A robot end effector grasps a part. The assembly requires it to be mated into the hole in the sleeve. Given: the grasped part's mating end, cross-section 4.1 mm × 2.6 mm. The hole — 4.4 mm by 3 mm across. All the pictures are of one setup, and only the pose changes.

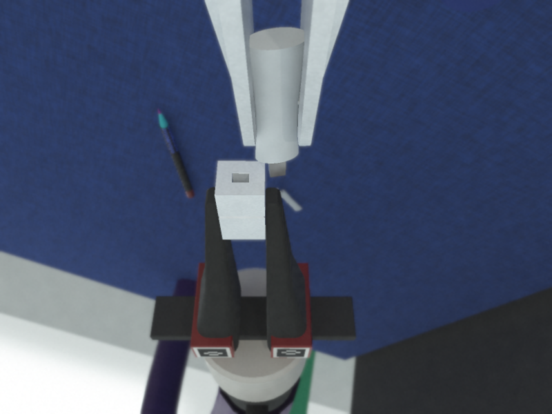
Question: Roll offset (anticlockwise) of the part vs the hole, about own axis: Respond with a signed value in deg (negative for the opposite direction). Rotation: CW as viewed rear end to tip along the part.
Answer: +9
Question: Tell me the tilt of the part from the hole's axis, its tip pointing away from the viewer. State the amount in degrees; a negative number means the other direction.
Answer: +9
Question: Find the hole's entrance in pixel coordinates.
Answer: (240, 177)
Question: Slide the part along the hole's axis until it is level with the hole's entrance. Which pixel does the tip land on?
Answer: (277, 173)
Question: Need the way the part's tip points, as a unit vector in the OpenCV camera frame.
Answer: [0.00, 0.41, 0.91]

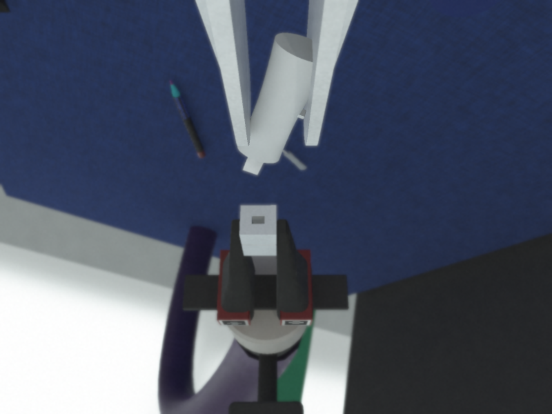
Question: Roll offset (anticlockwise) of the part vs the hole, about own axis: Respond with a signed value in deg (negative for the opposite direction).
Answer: -13
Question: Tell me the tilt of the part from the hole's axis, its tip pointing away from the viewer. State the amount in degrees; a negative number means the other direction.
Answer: +4
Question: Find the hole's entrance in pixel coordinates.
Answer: (258, 219)
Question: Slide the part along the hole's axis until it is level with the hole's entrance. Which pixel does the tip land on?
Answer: (257, 227)
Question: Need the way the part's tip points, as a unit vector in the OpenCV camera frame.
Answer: [-0.25, 0.36, 0.90]

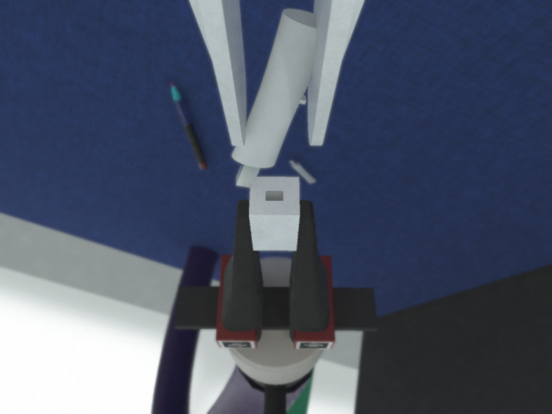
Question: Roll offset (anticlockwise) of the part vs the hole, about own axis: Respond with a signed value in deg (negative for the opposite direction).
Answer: +2
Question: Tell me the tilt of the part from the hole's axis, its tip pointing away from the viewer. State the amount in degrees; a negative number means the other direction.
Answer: -8
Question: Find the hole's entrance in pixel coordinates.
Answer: (274, 195)
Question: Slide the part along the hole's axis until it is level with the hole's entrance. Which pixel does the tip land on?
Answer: (244, 186)
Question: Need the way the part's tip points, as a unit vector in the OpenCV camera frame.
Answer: [-0.31, 0.58, 0.75]

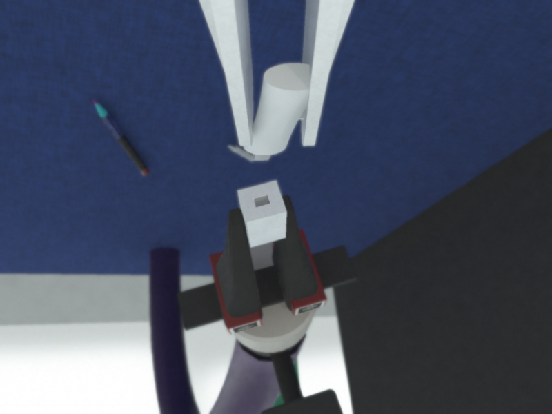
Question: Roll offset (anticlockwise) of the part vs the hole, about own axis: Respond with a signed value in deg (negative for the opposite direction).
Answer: -11
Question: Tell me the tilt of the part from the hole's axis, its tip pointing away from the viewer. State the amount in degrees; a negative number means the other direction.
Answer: +15
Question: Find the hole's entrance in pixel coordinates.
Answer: (261, 200)
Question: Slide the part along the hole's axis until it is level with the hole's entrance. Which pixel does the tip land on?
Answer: (262, 192)
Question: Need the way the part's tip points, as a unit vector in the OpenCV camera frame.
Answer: [-0.16, 0.17, 0.97]

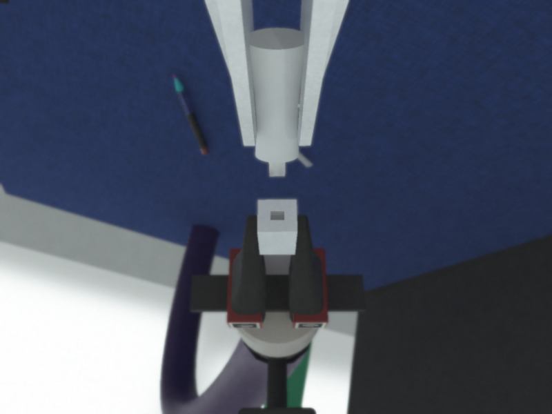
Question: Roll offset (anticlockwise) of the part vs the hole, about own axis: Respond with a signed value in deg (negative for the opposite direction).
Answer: 0
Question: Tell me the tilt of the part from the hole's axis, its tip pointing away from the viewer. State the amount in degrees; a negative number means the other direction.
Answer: 0
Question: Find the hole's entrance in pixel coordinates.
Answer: (277, 215)
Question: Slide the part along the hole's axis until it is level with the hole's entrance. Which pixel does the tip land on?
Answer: (277, 215)
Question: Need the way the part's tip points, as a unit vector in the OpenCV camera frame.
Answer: [0.00, 0.41, 0.91]

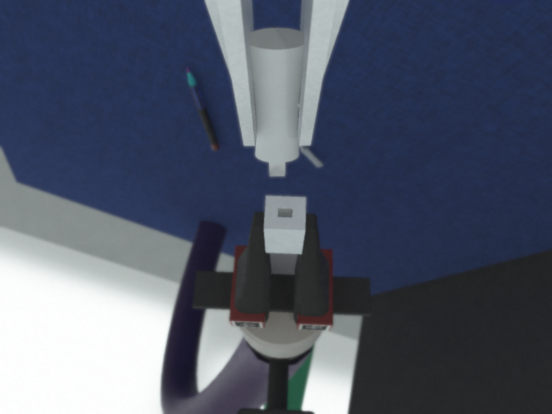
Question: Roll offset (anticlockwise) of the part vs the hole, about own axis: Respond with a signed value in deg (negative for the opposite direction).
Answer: +3
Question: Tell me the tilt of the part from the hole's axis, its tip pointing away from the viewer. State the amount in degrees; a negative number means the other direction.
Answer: 0
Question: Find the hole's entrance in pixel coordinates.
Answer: (285, 212)
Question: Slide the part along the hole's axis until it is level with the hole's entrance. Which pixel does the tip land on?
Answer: (277, 209)
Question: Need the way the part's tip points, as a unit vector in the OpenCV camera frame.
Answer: [0.00, 0.41, 0.91]

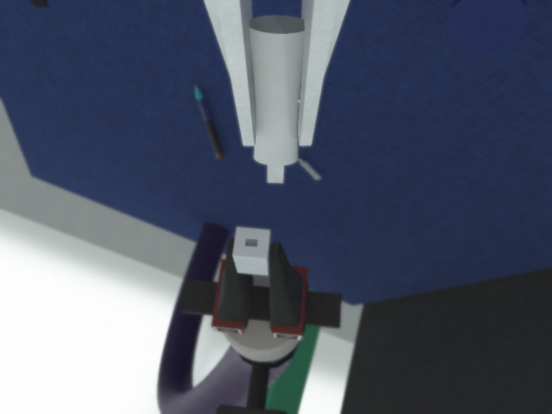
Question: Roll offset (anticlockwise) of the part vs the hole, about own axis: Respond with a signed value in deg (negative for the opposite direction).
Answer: +4
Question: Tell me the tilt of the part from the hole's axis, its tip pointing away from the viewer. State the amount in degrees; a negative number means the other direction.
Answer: -6
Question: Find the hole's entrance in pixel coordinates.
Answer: (251, 242)
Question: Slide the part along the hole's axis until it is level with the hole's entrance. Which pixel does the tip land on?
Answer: (276, 246)
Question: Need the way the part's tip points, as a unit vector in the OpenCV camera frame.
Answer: [-0.01, 0.51, 0.86]

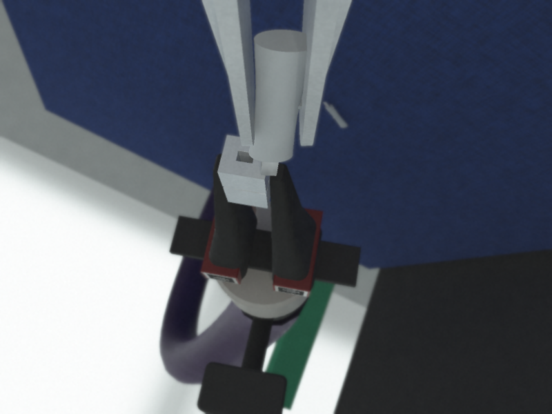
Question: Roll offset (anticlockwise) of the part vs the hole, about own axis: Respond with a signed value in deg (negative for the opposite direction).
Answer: +11
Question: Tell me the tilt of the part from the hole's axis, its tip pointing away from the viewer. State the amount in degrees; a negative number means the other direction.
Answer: -3
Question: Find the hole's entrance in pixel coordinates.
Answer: (245, 156)
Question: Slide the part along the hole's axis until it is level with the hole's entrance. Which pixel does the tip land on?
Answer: (268, 172)
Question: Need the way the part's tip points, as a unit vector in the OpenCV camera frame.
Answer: [-0.08, 0.40, 0.91]
